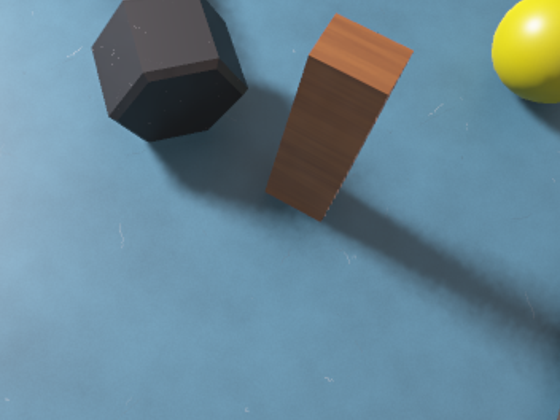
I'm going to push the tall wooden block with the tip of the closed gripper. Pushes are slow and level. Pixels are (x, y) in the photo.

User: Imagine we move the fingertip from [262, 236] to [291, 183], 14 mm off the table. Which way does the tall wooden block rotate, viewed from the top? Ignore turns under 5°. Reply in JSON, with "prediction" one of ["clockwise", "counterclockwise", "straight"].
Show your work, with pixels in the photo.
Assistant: In the photo, it goes mostly up.
The center of mass is at [327, 132]. Projected to the push's height, it's at [308, 176].
The push's line passes left of the center of mass.
Pushing up, left of the center of mass, turns it clockwise.
Answer: {"prediction": "clockwise"}
